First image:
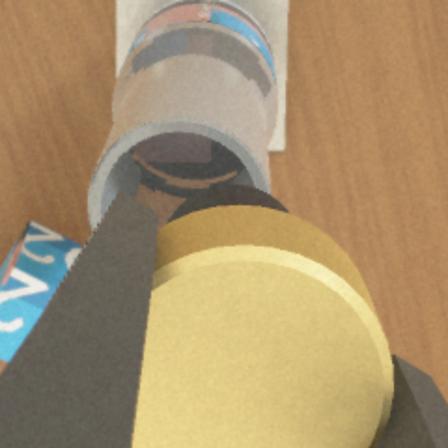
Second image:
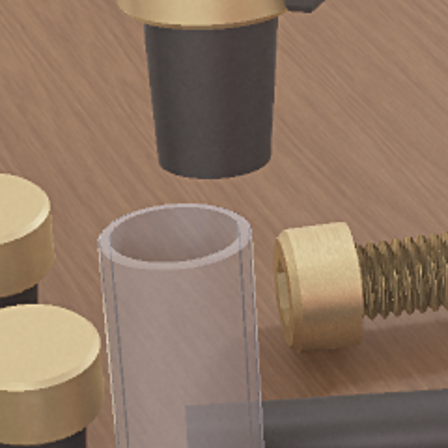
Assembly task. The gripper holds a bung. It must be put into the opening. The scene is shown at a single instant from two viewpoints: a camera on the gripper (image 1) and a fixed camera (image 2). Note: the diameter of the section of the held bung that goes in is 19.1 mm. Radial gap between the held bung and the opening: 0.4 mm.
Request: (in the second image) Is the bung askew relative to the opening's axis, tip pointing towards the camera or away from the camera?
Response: towards
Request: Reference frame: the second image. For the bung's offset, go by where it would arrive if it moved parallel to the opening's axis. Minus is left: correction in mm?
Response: -6.7 mm
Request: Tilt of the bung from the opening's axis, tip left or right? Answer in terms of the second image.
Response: left
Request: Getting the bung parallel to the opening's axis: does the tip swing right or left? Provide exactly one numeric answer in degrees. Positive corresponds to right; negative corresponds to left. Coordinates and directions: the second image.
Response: +2
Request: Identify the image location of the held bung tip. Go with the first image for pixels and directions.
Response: [231, 252]
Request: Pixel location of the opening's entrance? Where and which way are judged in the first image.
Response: [179, 207]
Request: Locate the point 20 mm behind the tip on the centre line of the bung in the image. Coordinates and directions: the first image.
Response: [236, 318]
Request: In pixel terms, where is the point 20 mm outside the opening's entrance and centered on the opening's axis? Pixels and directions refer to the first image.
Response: [170, 265]
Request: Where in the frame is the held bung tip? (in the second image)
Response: [214, 158]
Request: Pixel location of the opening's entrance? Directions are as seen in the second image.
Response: [174, 234]
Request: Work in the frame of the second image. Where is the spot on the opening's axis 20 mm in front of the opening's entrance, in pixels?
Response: [165, 109]
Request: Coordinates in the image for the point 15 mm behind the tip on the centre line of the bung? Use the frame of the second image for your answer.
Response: [211, 60]
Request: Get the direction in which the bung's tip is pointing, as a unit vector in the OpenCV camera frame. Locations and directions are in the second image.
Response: [0.07, 0.86, 0.50]
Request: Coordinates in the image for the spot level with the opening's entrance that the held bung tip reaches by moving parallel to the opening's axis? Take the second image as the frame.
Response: [219, 232]
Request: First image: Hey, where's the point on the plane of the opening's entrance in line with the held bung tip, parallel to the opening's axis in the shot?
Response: [232, 219]
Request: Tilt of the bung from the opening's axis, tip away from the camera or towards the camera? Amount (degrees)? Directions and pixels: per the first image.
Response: 1° away
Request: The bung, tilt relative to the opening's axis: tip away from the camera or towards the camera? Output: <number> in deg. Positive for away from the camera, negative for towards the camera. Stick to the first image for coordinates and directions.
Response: +1
